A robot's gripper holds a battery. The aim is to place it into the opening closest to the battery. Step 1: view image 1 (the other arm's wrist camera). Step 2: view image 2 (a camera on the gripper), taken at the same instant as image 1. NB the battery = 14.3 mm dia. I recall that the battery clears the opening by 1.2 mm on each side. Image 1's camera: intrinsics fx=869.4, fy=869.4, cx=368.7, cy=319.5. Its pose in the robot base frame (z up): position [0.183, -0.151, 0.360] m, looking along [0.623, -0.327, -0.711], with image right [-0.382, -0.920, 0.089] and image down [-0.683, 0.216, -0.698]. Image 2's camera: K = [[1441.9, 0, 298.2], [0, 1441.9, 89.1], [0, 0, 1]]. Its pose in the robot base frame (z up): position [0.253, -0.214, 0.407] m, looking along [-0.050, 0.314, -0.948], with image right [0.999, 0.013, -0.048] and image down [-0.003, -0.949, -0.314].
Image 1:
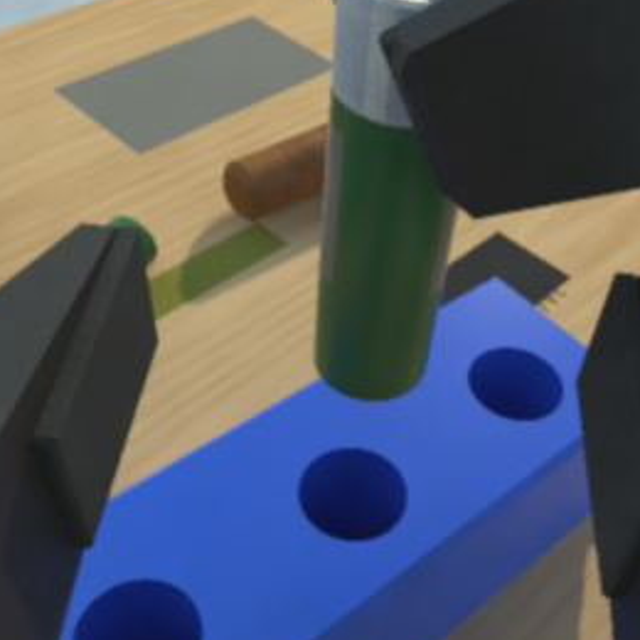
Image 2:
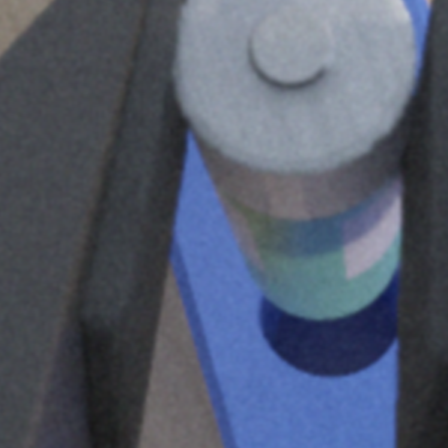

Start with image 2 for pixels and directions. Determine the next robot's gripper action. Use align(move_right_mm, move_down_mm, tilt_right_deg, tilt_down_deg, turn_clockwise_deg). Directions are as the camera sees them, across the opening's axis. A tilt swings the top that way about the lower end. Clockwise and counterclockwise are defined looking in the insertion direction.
align(0.0, 0.2, 0, 0, 0)
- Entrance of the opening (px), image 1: (353, 492)
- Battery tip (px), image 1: (369, 359)
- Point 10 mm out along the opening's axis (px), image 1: (358, 453)
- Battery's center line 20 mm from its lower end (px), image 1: (386, 238)
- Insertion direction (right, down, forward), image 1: [-0.09, 0.70, 0.71]
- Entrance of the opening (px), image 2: (330, 301)
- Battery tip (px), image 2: (321, 240)
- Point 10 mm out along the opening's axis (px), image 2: (327, 284)
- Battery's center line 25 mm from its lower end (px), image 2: (309, 167)
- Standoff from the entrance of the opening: 3.03 cm
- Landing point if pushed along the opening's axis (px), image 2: (330, 299)
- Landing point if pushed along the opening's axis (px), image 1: (352, 493)
